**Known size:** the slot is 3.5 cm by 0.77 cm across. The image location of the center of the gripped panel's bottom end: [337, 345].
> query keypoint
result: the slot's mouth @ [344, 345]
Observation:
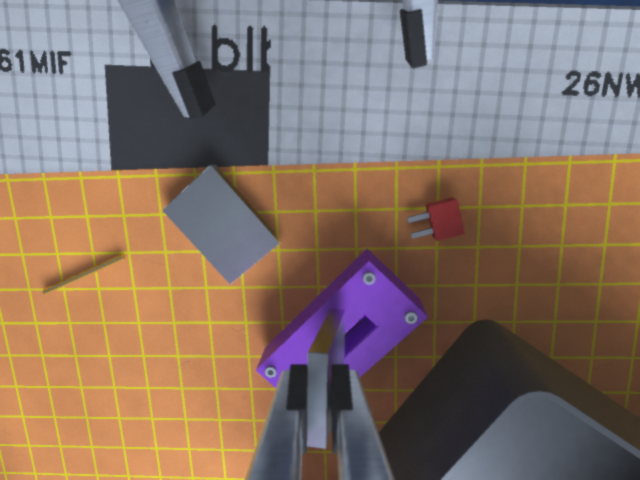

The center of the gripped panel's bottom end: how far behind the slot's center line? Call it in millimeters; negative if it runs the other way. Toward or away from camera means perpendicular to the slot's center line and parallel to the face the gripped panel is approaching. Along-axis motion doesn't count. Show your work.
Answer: Leading end at [337, 345], slot at [344, 345]
Gap along the axis ≈ 6.3 mm
Pushed straight in, it lands at [337, 338]
Its miss has a component of 5.8 px toward the viewer
Scale that way ≈ 1.93 px/mm
Offset = 5.8 / 1.93 = 3.0 mm
Final answer: -3.0
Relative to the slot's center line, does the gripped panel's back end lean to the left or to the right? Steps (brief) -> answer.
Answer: Leading end at [337, 345]
50 mm back along its center line: [317, 400]
If it were straight, that would be at [332, 415]
The difference has a component of 16.0 px to the left
At about 2.93 px/mm, that's 16.0 / 2.93 = 5.5 mm
Its back end leans asin(5.5 / 50) = 6° that way, so its leading end points to the right
Final answer: Left
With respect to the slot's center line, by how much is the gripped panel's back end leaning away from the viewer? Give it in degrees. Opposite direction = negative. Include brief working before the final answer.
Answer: Leading end at [337, 345]
50 mm back along its center line: [317, 400]
If it were straight, that would be at [332, 415]
The difference has a component of 12.9 px toward the viewer
At about 2.58 px/mm, that's 12.9 / 2.58 = 5.0 mm
Its back end leans asin(5.0 / 50) = 6° that way, so its leading end points away from the viewer
Final answer: -6
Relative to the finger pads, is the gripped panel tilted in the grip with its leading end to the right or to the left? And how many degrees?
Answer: 10° right
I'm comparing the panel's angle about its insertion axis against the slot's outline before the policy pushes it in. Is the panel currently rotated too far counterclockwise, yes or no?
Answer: Yes.
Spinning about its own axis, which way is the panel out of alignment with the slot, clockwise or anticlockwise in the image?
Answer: It's out anticlockwise.
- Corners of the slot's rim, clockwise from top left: [313, 363], [365, 315], [376, 326], [325, 373]
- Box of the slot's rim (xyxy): [313, 315, 376, 373]
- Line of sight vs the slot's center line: 28°
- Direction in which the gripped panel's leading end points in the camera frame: [0.18, -0.11, 0.98]
